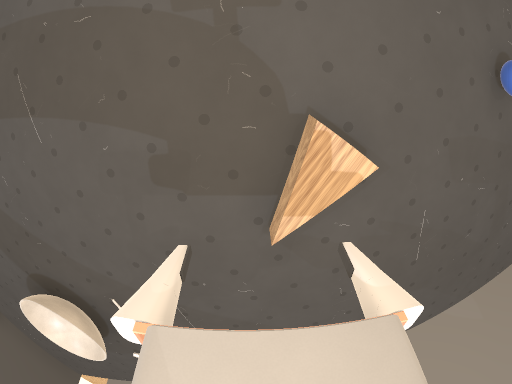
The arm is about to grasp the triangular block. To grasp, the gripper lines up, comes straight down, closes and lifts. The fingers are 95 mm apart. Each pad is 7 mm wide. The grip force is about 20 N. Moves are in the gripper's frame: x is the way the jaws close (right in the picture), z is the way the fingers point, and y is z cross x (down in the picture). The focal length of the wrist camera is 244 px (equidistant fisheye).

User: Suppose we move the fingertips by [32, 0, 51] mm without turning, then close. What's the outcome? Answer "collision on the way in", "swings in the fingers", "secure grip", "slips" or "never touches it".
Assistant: secure grip
